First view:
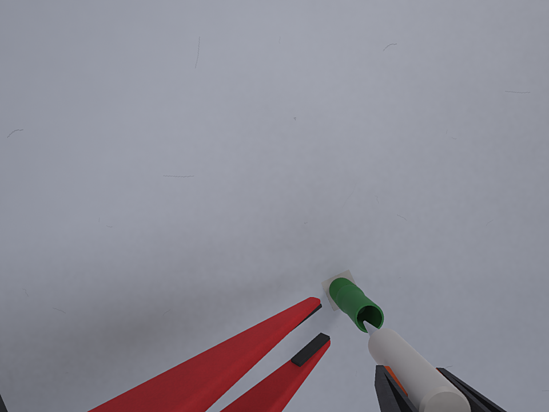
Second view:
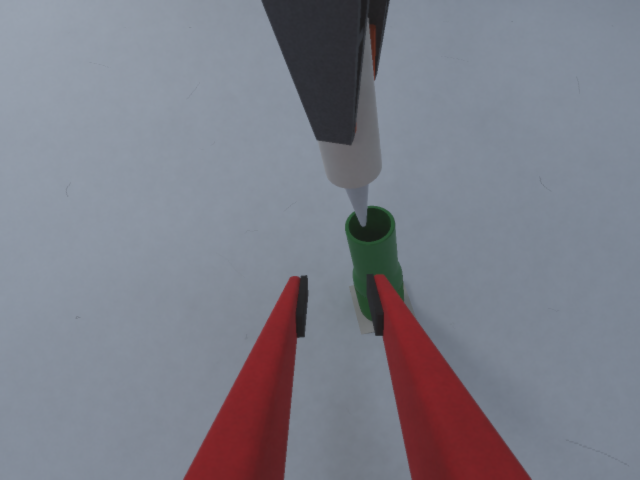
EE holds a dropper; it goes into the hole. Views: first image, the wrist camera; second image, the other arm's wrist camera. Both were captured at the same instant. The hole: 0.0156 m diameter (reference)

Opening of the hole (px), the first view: (369, 318)
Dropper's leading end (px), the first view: (364, 322)
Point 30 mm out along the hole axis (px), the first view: (392, 340)
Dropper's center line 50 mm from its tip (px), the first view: (408, 372)
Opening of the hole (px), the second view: (369, 224)
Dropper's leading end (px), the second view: (363, 224)
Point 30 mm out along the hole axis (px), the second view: (360, 165)
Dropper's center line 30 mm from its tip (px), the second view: (352, 162)
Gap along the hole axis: 7 mm
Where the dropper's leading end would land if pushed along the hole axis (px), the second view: (365, 236)
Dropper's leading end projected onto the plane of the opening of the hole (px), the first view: (360, 317)

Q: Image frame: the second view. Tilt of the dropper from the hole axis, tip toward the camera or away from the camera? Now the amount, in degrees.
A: Away, 1 degree

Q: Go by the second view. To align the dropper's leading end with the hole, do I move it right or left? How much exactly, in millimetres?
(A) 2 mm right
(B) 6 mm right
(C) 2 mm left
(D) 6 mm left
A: A

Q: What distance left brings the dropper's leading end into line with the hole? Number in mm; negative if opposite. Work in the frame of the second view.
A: -2

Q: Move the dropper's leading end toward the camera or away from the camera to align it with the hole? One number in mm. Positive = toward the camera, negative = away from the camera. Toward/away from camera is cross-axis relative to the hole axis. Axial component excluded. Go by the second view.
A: -5

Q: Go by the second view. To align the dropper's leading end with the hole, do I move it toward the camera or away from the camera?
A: Away
